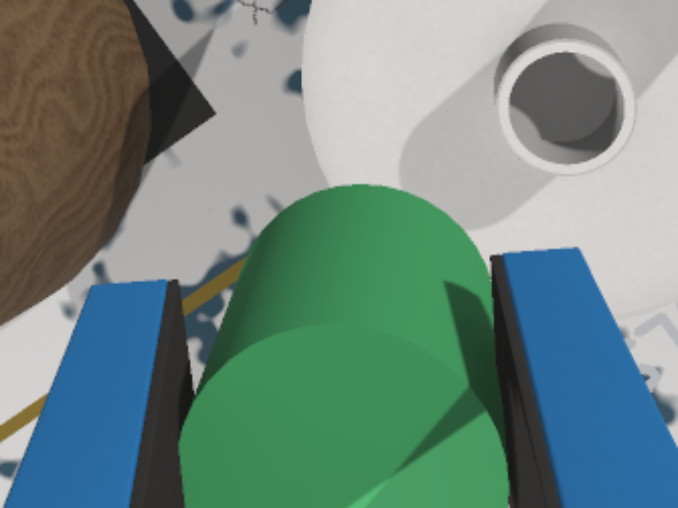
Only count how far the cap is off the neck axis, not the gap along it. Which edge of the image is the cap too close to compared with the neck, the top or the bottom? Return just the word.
bottom

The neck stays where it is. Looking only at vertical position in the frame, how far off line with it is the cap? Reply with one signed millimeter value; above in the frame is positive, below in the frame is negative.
-5.9 mm

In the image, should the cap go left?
No

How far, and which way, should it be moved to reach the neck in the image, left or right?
17.9 mm right

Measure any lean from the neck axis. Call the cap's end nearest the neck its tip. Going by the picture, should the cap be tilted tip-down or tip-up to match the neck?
tip-down

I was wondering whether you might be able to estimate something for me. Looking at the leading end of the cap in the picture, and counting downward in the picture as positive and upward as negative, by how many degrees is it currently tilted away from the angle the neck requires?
-2°
